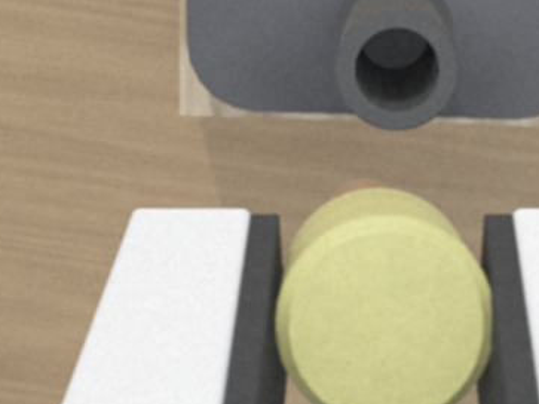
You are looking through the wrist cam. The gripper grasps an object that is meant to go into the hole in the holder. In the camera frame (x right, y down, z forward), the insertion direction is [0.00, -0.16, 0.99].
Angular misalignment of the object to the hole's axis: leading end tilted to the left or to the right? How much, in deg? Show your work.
Leading end at [365, 223]
30 mm back along its center line: [379, 290]
If it were straight, that would be at [360, 331]
The difference has a component of 19.0 px to the right
At about 12.22 px/mm, that's 19.0 / 12.22 = 1.6 mm
Its rear end leans asin(1.6 / 30) = 3° that way, so its leading end points to the left
Answer: left, 3°

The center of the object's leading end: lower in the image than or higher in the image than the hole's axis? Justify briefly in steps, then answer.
Leading end at [365, 223], hole at [397, 69]
Gap along the axis ≈ 30.5 mm
Pushed straight in, it lands at [368, 158]
Its miss has a component of 88.4 px toward the bottom of the picture
Scale that way ≈ 7.15 px/mm
Offset = 88.4 / 7.15 = 12.4 mm
Answer: lower

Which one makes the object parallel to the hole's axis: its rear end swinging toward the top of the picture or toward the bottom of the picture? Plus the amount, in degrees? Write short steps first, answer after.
Leading end at [365, 223]
30 mm back along its center line: [379, 290]
If it were straight, that would be at [360, 331]
The difference has a component of 40.1 px toward the top of the picture
At about 11.65 px/mm, that's 40.1 / 11.65 = 3.4 mm
Its rear end leans asin(3.4 / 30) = 7° that way, so its leading end points toward the bottom of the picture
Answer: down, 7°
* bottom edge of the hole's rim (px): [397, 111]
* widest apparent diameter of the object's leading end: 91 px
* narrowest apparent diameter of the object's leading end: 89 px
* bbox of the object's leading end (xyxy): [320, 178, 410, 267]
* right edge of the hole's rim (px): [439, 69]
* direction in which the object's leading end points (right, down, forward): [-0.05, -0.04, 1.00]
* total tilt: 7°
